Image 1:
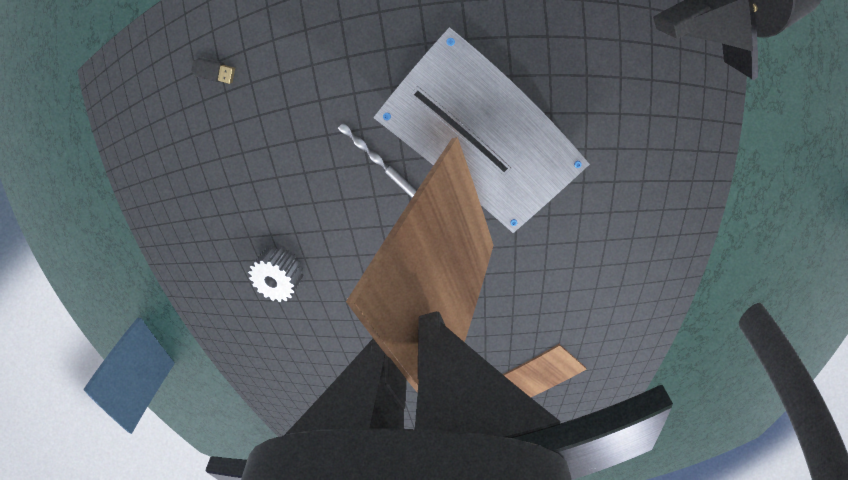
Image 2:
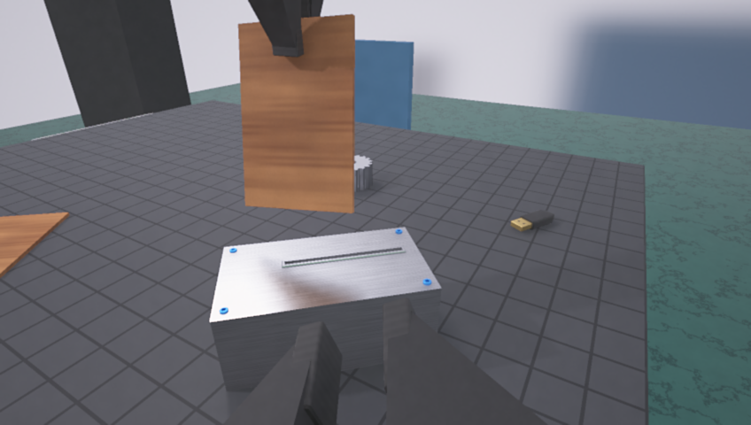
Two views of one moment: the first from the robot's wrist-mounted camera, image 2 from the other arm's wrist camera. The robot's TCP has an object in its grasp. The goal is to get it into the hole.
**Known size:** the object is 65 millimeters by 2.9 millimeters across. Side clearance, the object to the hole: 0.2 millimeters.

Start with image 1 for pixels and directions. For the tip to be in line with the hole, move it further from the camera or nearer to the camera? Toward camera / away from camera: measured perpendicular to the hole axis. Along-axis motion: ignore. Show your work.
Image 1: tip at x=475, y=196, hole at x=462, y=131
Image 2: tip at x=297, y=209, hole at x=345, y=255
Let g be the gap along the axis, d the offset away from image 1's camera, and s the offset to the right in image 1
s ≈ 3.3 mm
In image 1 it looks 32.4 mm out along the axis: 0.23 g + 0.97 d - 0.04 s = 32.4
In image 2 it looks 26.6 mm out along the axis: 0.84 g + 0.31 d - 0.44 s = 26.6
Solving: g = 23.0 mm, d = 28.1 mm
Answer: Nearer
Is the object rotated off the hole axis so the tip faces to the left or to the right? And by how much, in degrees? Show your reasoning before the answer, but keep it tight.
Tip at x=475, y=196
50 mm back along its center line: x=447, y=265
If it were straight, that would be at x=480, y=252
The difference has a component of 34.3 px to the left
At about 2.61 px/mm, that's 34.3 / 2.61 = 13.1 mm
Its rear end leans asin(13.1 / 50) = 15° that way, so its tip points to the right
Answer: Right, 15°
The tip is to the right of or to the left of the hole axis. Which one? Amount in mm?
Right, 3.3 mm
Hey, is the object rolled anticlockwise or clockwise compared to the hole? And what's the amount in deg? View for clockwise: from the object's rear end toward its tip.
Clockwise, 31°
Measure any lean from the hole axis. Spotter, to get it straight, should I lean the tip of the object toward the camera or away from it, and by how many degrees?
Away from the camera, 8°
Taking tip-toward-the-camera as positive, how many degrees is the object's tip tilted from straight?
8 degrees
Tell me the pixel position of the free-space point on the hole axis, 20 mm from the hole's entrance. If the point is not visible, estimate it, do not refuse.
x=463, y=141
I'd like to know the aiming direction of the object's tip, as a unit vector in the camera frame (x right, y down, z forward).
[0.33, -0.64, 0.70]
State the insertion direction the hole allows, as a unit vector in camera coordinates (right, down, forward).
[0.09, -0.53, 0.84]
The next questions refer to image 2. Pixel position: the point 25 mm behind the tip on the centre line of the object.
x=296, y=163
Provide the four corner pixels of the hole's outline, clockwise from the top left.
x=284, y=261, x=401, y=247, x=402, y=250, x=284, y=264
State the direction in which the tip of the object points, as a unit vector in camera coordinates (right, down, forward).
[-0.01, 0.99, 0.17]
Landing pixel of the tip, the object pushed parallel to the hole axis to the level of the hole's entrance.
x=301, y=245
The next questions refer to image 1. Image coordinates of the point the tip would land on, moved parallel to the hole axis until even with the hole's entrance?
x=473, y=179
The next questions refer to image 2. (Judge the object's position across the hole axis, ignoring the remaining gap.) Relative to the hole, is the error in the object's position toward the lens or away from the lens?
Away from the lens
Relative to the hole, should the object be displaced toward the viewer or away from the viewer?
Toward the viewer
